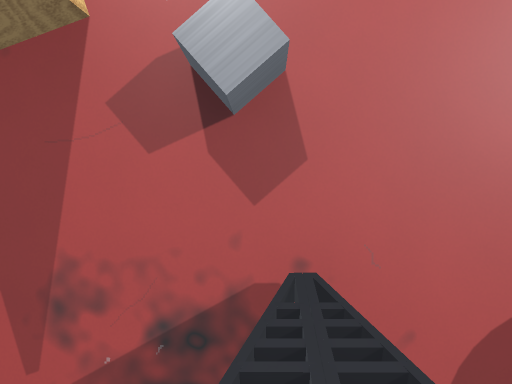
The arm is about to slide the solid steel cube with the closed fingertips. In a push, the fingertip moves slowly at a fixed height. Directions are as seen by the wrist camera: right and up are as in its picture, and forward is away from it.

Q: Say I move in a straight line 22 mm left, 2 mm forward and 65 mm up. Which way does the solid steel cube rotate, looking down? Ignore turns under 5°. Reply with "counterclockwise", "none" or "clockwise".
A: clockwise

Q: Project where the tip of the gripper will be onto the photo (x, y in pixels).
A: (229, 65)
